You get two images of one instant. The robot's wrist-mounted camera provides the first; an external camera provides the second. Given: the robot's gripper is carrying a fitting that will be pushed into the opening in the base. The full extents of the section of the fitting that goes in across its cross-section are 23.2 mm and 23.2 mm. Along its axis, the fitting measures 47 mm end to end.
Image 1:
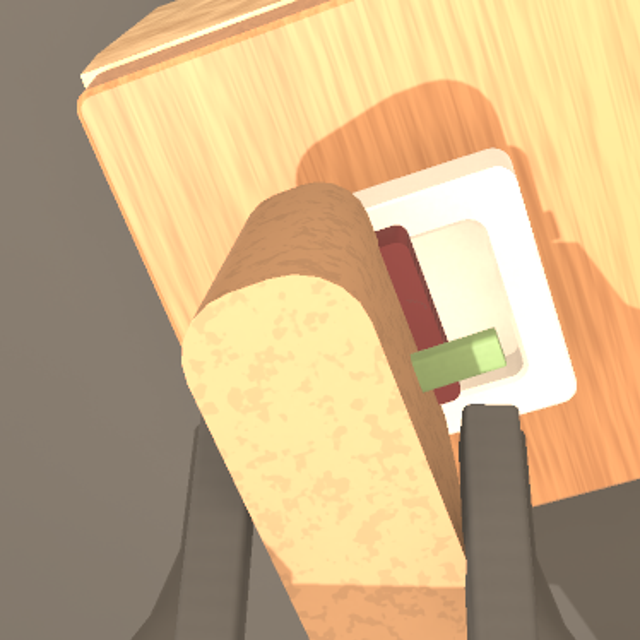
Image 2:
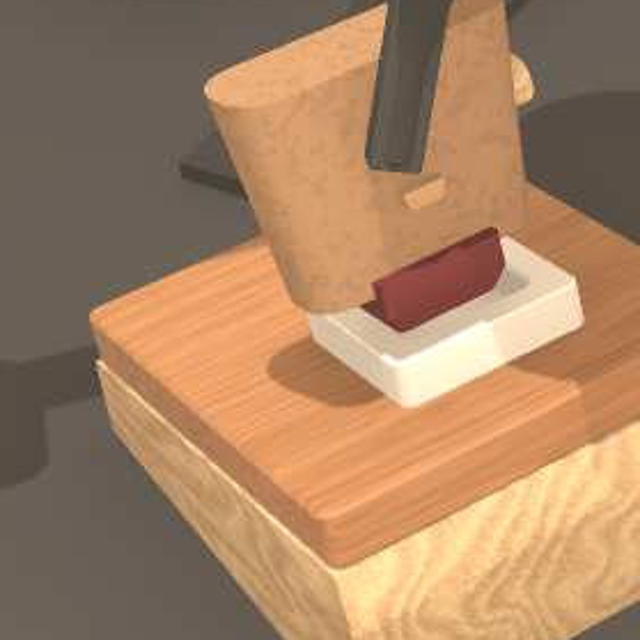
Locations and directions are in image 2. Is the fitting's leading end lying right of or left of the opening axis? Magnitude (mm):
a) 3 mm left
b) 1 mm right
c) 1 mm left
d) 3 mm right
a

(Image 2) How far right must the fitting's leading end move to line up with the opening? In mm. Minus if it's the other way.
3

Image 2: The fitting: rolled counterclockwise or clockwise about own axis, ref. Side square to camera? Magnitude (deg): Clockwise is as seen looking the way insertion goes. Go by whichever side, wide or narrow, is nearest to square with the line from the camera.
counterclockwise, 24°

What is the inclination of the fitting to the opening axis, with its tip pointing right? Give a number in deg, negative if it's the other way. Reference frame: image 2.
0

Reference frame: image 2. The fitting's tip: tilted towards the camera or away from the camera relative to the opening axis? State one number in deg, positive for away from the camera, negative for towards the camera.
-1

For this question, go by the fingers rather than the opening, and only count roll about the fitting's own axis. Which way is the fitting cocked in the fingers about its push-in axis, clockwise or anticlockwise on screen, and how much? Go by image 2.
anticlockwise, 21°

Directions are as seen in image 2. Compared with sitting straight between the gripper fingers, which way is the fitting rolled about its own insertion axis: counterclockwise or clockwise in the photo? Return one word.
counterclockwise

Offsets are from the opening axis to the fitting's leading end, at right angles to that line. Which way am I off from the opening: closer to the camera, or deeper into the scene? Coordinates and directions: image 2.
Closer to the camera.

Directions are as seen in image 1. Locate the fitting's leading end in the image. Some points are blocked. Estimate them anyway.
(349, 315)

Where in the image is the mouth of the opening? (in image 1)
(418, 324)

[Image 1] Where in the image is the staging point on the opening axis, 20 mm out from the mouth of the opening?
(422, 392)

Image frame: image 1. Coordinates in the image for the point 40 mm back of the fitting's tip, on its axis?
(344, 468)

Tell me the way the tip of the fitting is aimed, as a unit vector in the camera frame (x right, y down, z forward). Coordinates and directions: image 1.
[0.05, -0.47, 0.88]

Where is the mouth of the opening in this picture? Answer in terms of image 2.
(437, 287)

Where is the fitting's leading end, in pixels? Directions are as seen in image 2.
(421, 293)

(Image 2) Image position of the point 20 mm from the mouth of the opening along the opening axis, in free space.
(412, 186)

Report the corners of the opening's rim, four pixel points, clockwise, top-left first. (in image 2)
(344, 292), (462, 238), (532, 282), (410, 339)

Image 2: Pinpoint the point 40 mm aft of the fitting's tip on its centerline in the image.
(366, 79)

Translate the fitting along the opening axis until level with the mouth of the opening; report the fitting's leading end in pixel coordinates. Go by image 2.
(427, 317)

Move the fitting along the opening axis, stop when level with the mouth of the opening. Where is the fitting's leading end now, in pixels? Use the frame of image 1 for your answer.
(350, 301)

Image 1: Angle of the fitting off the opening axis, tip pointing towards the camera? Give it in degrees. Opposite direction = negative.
0

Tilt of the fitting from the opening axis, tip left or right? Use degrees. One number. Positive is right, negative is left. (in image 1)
-1
